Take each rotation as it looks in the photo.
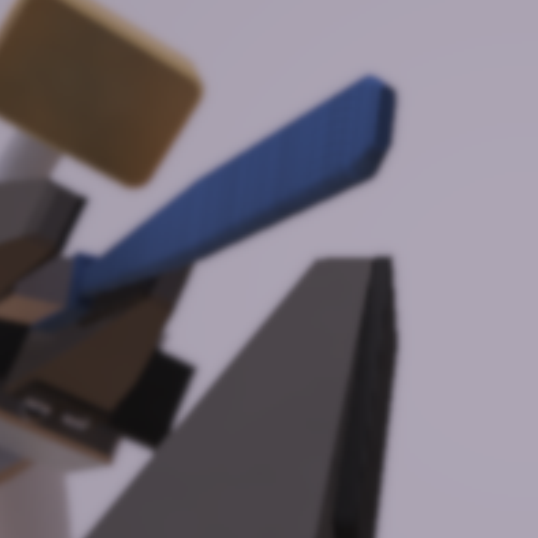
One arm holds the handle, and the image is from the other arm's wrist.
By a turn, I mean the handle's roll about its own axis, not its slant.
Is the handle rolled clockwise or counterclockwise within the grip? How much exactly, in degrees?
Counterclockwise, 15°
